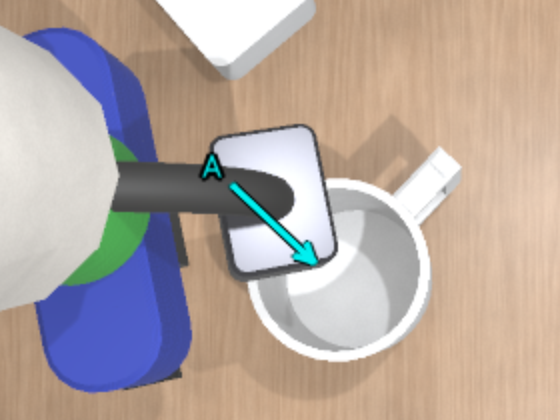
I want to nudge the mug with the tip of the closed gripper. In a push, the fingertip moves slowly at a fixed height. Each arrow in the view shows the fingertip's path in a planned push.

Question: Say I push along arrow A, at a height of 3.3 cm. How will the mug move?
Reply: It slides, and turns counterclockwise by about 40° (seen from above).
